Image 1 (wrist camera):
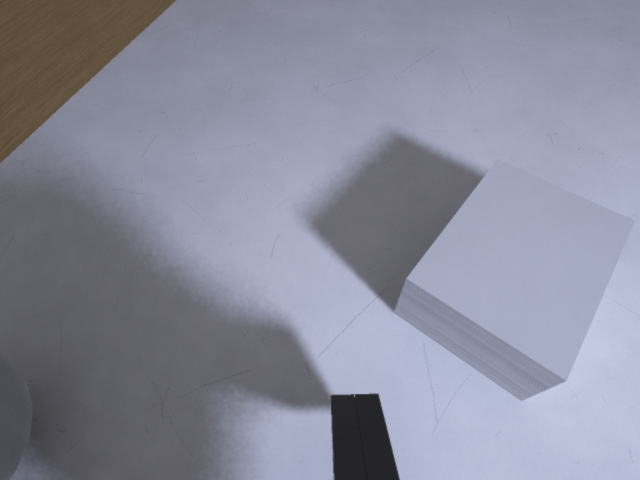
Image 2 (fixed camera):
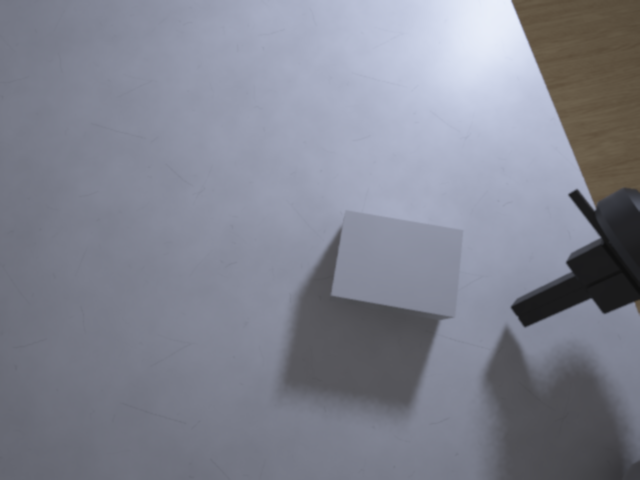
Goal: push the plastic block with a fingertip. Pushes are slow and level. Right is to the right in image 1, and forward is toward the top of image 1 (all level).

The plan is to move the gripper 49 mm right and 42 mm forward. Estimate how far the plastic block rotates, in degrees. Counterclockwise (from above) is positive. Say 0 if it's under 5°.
0

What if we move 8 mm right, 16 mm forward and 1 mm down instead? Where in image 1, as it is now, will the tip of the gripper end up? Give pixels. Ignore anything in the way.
[372, 375]

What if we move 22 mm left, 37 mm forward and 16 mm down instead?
[302, 337]
